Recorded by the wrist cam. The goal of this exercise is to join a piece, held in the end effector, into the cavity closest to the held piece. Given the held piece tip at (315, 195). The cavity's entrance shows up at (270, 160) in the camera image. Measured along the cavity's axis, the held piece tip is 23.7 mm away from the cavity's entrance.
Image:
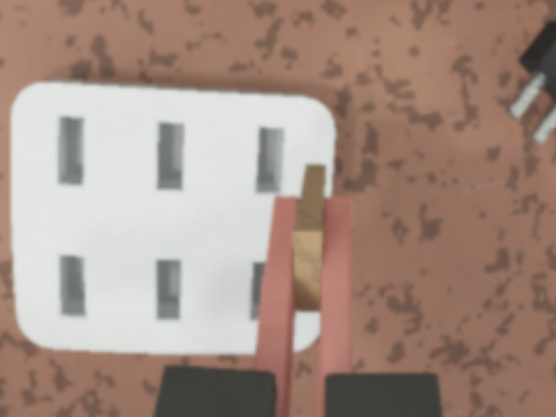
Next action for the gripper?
Tilt the piece's back end 15° right and 6° toward the top of the picture, pivoting on its tip. Twist it 4° clockwise, as seen from its back end. Move the piece 6 mm left and 4 mm toward the top of the picture. Then push it straight in.
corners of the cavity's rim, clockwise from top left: (259, 126), (285, 127), (281, 194), (255, 193)
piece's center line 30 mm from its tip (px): (309, 253)
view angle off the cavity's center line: 14°
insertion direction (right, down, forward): [-0.27, -0.04, 0.96]
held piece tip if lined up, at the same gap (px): (288, 181)
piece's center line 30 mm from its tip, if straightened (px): (355, 236)
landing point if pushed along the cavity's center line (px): (294, 173)
